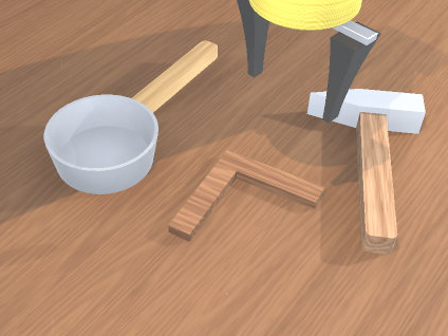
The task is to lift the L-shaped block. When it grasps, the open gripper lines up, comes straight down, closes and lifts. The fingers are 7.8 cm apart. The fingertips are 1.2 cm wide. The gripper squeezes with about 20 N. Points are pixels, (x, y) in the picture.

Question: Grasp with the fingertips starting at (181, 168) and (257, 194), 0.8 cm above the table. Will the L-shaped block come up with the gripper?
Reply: Yes.
